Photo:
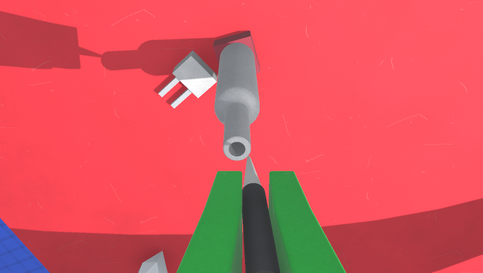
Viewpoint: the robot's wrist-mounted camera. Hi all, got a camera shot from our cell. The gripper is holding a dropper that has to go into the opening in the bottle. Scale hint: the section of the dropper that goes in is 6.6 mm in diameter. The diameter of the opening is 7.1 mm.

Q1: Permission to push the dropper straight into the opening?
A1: Not yet. Tilt the dropper's tail end 12° away from the camera, pivoting on its leading end. Move the dropper 4.7 mm left and 2.8 mm away from the camera. Then guide it straight in.
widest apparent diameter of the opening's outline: 17 px
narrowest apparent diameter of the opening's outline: 14 px
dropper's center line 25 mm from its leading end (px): (251, 181)
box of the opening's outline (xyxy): [228, 141, 245, 156]
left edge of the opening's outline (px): (228, 149)
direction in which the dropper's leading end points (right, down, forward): [-0.03, -0.29, 0.96]
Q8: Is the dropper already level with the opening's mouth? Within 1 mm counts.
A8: no
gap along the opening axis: 11.9 mm
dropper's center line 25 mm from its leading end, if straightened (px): (250, 194)
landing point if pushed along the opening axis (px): (248, 143)
